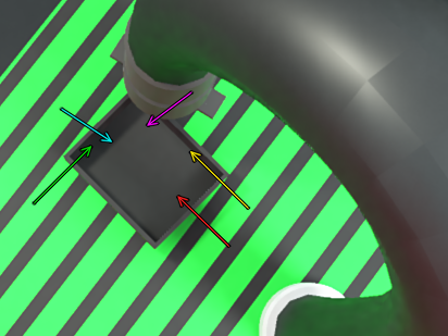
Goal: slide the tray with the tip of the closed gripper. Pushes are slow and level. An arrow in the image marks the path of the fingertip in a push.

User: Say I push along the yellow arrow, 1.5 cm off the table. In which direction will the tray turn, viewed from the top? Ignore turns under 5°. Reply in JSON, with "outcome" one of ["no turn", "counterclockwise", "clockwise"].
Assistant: {"outcome": "counterclockwise"}
